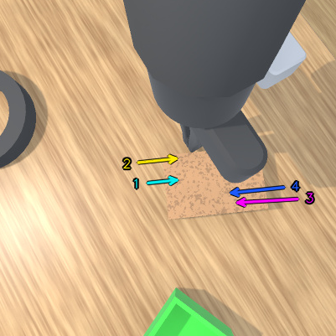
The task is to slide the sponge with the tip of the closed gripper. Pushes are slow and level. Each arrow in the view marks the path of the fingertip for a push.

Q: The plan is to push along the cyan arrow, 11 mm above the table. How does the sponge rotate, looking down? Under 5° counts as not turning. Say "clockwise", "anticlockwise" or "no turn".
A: no turn
